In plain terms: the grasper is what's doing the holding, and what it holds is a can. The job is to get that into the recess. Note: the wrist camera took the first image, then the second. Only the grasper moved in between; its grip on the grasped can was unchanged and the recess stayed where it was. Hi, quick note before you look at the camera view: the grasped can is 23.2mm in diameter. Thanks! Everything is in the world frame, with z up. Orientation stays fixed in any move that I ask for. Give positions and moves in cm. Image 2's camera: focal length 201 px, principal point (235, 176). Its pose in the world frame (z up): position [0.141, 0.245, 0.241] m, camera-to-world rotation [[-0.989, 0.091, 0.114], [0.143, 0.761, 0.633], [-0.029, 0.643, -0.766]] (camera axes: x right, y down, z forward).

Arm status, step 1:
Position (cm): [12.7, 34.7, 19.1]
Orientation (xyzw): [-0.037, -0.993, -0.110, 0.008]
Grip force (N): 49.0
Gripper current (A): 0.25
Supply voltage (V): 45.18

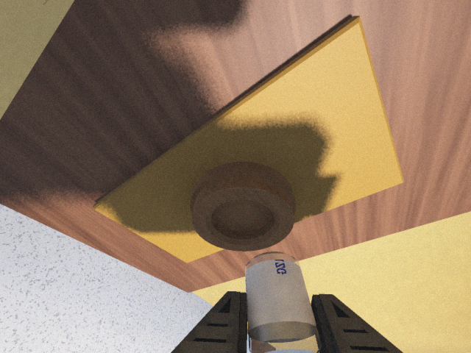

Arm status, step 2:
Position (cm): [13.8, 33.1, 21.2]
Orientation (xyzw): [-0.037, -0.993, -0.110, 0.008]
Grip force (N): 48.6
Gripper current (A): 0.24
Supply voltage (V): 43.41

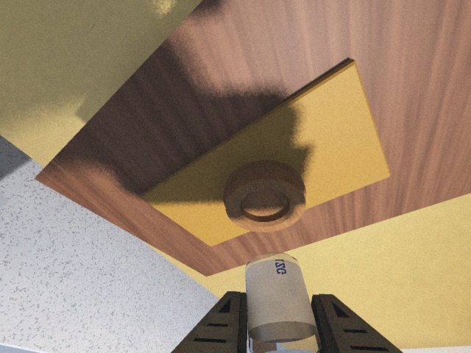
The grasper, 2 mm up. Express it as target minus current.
[0.0, 0.0, 0.2]
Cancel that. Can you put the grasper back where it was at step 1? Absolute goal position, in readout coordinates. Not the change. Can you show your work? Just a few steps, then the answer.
Now at [13.8, 33.1, 21.2]
Move by [-1.1, 1.6, -2.1]
x: 13.8 - 1.1 = 12.7
y: 33.1 + 1.6 = 34.7
z: 21.2 - 2.1 = 19.1
Final answer: [12.7, 34.7, 19.1]
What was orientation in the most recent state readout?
[-0.037, -0.993, -0.110, 0.008]
